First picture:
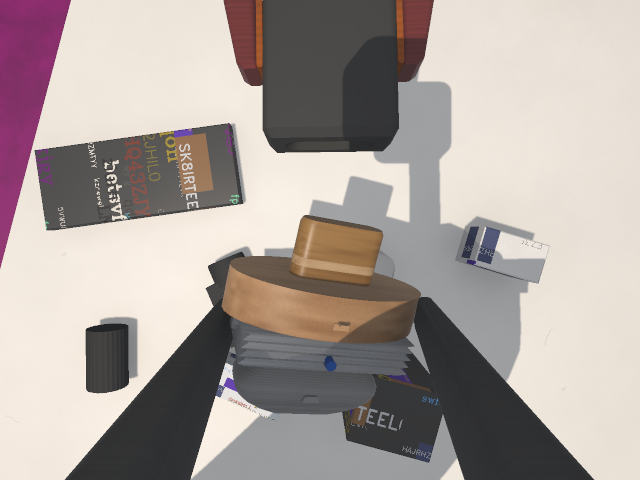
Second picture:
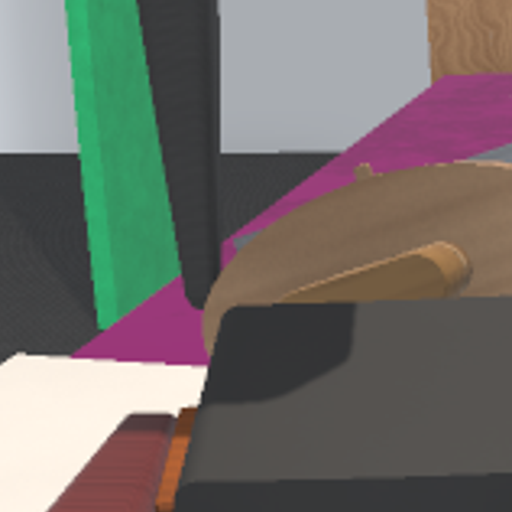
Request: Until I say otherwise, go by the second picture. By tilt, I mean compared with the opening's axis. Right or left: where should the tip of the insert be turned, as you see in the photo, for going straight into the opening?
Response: right

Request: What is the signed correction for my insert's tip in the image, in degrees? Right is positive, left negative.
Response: 14°

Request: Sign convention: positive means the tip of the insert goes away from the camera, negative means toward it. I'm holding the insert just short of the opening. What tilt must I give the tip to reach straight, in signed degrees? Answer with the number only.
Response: 15

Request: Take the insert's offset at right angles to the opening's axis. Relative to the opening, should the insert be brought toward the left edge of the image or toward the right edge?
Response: It should be brought toward the right edge.

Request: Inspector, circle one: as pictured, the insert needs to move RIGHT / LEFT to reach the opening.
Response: Right

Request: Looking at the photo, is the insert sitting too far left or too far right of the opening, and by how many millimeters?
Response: Too far left, 4 mm
